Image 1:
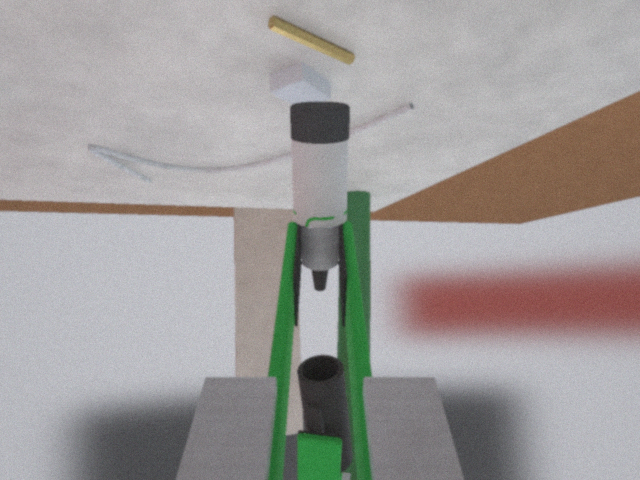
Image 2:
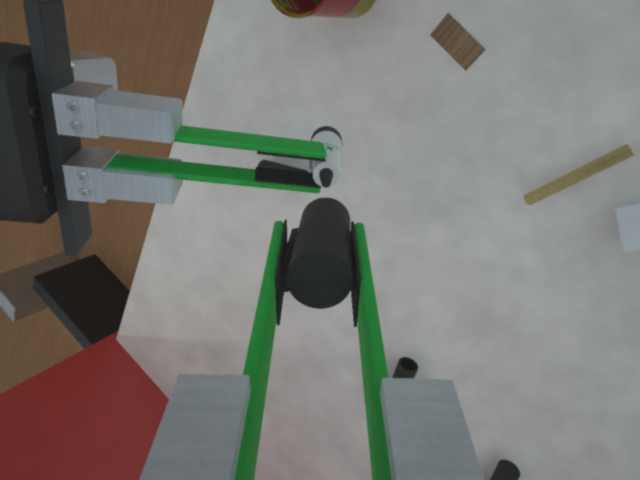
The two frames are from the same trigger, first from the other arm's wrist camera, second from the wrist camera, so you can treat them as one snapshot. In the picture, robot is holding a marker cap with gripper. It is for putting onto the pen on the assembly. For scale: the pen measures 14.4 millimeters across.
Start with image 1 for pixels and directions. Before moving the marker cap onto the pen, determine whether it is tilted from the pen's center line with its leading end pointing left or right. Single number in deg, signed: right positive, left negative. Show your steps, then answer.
Leading end at x=320, y=368
30 mm back along its center line: x=327, y=425
If it were straight, that would be at x=320, y=423
The difference has a component of 7.1 px right
At about 2.32 px/mm, that's 7.1 / 2.32 = 3.1 mm
Its rear end leans asin(3.1 / 30) = 6° that way, so its leading end points left
Answer: -6
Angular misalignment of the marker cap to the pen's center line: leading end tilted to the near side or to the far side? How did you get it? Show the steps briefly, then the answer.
Leading end at x=320, y=368
30 mm back along its center line: x=327, y=425
If it were straight, that would be at x=320, y=423
The difference has a component of 2.9 px to the near side
At about 1.86 px/mm, that's 2.9 / 1.86 = 1.6 mm
Its rear end leans asin(1.6 / 30) = 3° that way, so its leading end points to the far side
Answer: far side
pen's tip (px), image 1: x=320, y=288
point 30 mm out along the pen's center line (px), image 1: x=320, y=353
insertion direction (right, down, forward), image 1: [0.00, -0.91, -0.41]
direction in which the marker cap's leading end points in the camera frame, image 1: [-0.10, -0.93, -0.36]
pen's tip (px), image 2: x=326, y=183
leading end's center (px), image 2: x=325, y=220
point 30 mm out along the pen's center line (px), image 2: x=325, y=212
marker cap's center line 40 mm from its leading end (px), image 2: x=320, y=267
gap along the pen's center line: 37.6 mm
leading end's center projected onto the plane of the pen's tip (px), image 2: x=325, y=183
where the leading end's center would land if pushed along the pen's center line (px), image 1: x=320, y=288
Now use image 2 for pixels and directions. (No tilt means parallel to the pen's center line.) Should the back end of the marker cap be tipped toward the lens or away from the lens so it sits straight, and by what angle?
Away from the lens, 6°
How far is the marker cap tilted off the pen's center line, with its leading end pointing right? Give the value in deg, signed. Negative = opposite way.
+2
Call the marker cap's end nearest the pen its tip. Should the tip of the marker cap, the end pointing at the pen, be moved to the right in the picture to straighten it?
No
